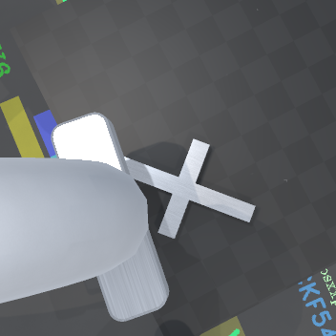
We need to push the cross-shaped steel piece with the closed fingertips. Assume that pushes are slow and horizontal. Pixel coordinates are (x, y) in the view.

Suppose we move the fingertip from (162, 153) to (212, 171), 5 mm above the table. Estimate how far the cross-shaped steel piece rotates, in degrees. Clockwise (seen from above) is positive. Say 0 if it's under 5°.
33
